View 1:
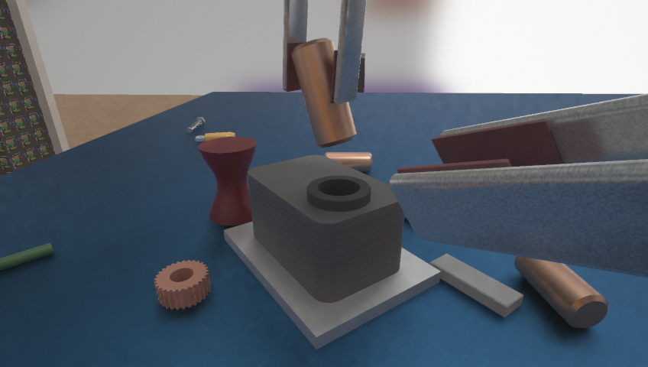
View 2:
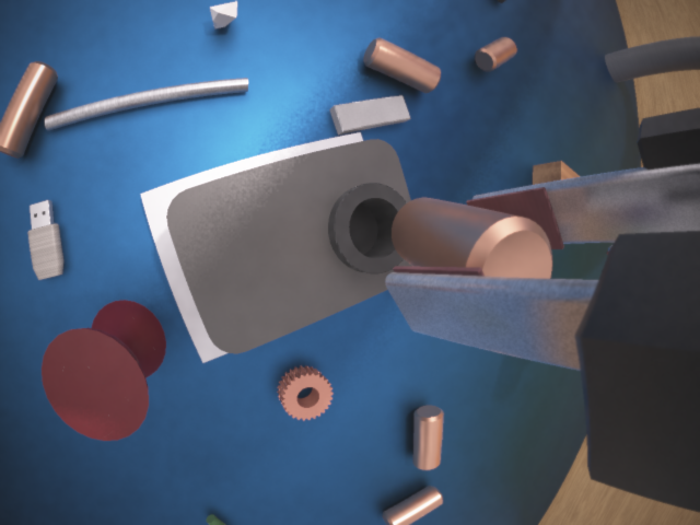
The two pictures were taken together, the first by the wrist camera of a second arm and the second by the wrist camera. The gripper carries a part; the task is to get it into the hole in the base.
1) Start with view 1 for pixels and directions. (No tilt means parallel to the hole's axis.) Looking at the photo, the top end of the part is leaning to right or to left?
left

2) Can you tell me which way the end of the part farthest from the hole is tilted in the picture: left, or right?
Left

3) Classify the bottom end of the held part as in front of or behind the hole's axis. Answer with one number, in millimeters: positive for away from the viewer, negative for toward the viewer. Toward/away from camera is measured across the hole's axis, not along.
-2.2

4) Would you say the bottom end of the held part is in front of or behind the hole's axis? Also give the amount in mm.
2.2 mm in front

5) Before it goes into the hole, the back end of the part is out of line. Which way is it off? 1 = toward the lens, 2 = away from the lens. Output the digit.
2

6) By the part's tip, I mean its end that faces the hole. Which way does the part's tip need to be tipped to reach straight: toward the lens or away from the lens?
Away from the lens, by 10.9°.
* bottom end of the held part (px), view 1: (337, 143)
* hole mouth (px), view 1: (338, 187)
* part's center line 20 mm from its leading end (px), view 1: (326, 101)
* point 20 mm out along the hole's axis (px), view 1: (339, 149)
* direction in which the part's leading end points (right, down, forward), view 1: [0.27, 0.94, 0.20]
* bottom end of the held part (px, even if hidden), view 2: (421, 230)
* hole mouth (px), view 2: (377, 228)
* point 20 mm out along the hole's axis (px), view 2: (409, 225)
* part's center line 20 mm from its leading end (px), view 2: (451, 244)
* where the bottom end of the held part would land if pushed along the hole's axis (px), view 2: (381, 232)
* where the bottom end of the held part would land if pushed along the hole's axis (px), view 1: (337, 188)

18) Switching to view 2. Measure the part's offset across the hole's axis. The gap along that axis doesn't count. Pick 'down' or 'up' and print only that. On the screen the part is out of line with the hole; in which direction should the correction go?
up
